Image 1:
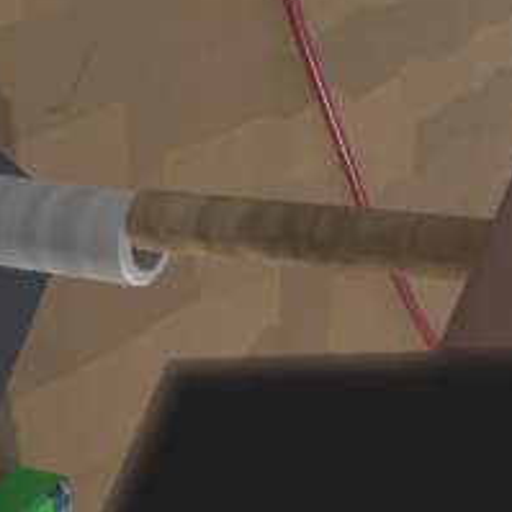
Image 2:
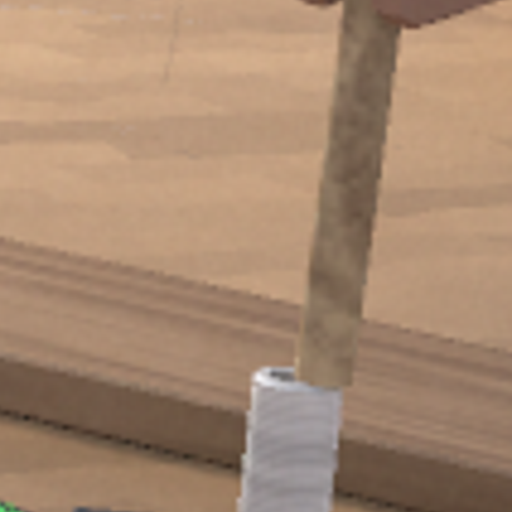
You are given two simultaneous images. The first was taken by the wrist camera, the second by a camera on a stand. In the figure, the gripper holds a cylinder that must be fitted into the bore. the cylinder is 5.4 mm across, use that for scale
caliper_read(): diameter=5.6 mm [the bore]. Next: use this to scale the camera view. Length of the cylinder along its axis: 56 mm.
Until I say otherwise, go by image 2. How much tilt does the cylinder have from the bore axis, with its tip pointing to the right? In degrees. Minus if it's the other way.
-1

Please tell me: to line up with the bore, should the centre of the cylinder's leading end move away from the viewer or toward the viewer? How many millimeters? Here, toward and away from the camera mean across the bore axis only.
1.2 mm away

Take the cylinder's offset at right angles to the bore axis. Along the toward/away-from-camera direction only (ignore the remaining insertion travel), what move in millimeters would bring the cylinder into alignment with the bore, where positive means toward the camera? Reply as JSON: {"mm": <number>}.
{"mm": -1.2}

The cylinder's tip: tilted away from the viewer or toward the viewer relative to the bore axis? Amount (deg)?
2° away

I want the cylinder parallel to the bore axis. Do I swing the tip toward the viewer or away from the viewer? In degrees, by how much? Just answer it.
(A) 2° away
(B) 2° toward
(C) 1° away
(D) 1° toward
B
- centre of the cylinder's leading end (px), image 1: (144, 219)
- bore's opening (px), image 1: (149, 240)
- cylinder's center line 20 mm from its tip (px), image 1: (350, 238)
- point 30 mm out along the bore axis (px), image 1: (461, 284)
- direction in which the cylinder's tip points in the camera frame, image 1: [-0.96, -0.08, 0.28]
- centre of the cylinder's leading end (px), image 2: (322, 379)
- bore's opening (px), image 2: (299, 376)
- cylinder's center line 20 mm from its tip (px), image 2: (351, 167)
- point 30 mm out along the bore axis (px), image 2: (334, 54)
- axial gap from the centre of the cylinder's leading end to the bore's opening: 0.3 mm
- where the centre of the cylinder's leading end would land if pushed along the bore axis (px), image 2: (322, 382)
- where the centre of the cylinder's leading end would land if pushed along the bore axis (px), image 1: (142, 218)
